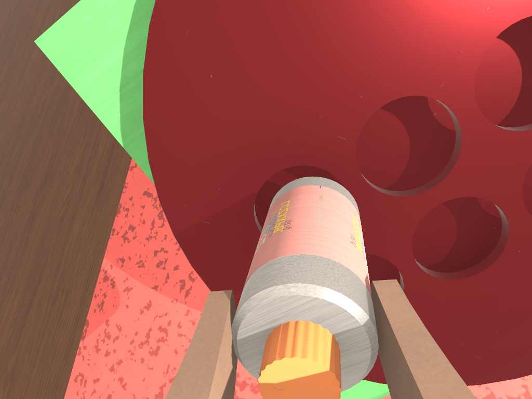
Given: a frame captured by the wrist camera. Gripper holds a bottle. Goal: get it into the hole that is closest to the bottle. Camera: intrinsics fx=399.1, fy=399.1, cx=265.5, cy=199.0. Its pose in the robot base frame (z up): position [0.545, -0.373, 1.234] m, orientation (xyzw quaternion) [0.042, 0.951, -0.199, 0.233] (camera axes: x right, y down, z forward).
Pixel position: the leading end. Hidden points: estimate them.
[313, 216]

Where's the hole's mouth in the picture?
[302, 211]

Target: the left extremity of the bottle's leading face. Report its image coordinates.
[274, 220]

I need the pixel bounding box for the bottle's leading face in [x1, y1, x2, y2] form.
[274, 179, 354, 250]

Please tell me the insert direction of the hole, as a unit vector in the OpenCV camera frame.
[0.03, -0.40, 0.92]

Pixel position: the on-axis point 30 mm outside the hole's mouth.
[306, 244]

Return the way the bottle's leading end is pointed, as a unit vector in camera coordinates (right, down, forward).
[0.15, -0.41, 0.90]

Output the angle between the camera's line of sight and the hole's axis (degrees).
25 degrees

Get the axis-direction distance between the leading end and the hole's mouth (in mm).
9.2 mm

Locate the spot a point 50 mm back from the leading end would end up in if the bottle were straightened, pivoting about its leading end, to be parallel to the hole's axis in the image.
[326, 285]

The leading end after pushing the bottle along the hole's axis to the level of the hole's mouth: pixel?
[311, 207]

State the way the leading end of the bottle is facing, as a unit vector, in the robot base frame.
[0.19, -0.73, -0.65]

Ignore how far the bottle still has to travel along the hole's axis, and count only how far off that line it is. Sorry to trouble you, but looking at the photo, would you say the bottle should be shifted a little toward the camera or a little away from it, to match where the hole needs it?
away

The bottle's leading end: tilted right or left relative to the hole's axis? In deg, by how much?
Right, 7 degrees

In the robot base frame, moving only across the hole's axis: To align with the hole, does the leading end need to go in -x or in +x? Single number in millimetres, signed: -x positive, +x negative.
-4.5

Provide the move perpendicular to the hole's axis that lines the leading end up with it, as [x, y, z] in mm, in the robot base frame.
[4.5, 1.2, 0.7]

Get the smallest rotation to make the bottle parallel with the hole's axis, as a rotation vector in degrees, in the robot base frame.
[-2, -5, 5]
